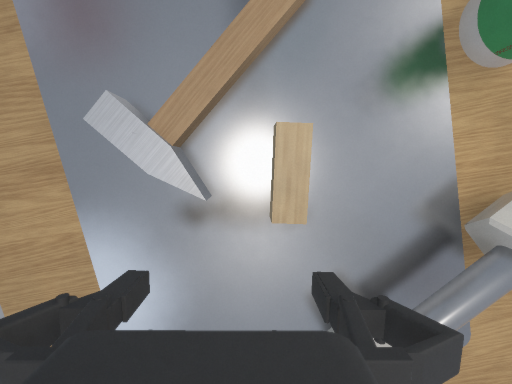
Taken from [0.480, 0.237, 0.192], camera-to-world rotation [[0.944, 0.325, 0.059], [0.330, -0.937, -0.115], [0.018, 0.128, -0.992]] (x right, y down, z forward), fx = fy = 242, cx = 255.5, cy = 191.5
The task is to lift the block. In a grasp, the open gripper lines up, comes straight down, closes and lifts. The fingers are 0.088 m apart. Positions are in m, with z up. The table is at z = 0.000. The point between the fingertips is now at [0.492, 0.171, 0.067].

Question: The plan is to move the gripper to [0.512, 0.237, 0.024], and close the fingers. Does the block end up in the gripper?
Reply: No.
